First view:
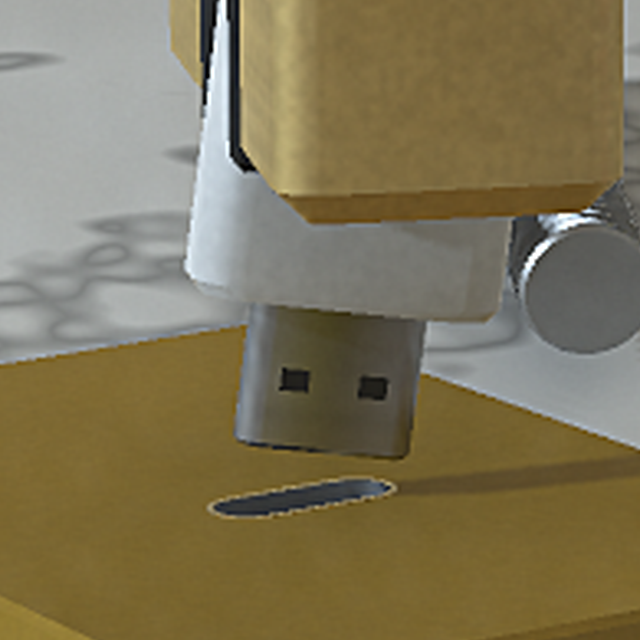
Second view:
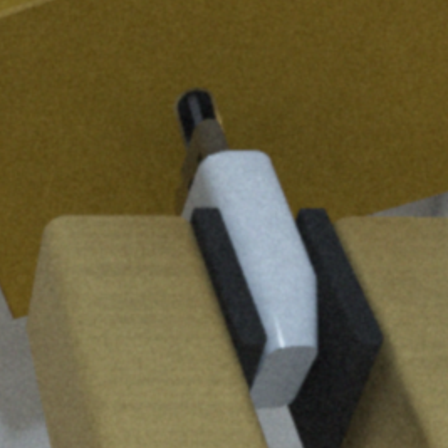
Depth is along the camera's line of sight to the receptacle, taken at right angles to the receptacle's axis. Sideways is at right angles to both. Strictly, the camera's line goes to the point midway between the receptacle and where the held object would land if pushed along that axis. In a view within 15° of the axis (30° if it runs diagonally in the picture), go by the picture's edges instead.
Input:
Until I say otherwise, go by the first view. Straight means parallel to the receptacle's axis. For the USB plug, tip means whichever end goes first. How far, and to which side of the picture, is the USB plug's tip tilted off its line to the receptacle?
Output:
8° to the left

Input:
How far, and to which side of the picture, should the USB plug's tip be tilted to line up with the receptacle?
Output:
8° to the right

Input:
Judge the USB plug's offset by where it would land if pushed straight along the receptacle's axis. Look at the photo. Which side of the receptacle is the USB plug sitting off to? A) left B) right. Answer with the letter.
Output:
B

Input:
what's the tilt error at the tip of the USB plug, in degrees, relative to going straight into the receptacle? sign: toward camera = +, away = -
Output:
+5°

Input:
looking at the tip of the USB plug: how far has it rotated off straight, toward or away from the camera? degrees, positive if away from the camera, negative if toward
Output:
-5°
